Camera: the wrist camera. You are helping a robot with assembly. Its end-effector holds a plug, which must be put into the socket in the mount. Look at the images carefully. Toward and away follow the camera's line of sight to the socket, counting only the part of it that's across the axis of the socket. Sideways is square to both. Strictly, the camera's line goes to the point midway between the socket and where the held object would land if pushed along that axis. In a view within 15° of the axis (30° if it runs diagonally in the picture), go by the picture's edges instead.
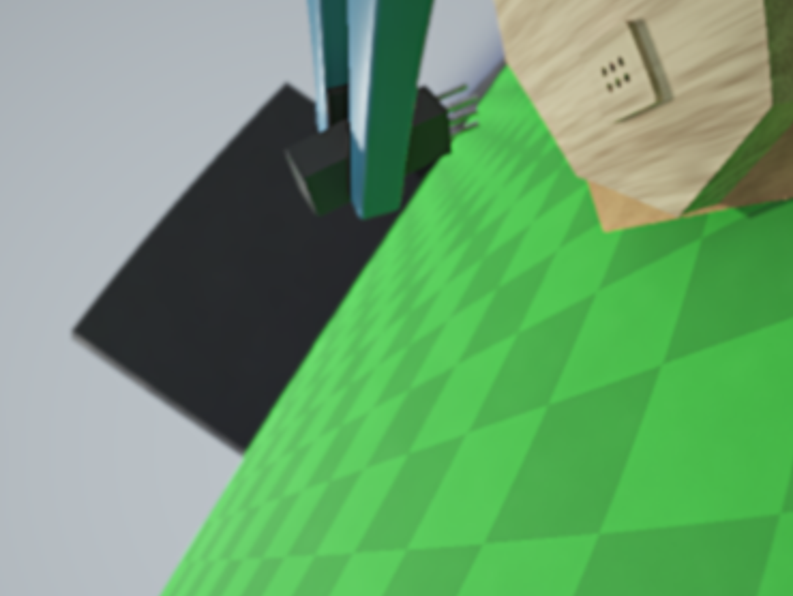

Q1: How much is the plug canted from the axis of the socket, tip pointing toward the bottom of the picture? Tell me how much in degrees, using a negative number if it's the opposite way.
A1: -8
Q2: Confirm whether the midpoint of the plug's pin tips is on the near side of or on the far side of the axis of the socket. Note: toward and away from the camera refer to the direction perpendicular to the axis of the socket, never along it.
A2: near side
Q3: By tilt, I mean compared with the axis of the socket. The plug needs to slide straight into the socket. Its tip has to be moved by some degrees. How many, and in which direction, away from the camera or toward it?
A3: 3 degrees, away from the camera.
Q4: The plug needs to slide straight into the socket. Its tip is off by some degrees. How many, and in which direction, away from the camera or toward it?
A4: 3 degrees, toward the camera.
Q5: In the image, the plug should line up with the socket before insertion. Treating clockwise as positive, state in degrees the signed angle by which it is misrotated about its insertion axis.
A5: -33°
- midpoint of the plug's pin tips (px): (472, 104)
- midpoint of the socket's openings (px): (615, 75)
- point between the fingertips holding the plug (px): (357, 172)
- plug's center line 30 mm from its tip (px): (322, 173)
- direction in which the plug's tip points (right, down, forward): [0.89, -0.46, -0.02]
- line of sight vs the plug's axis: 71°
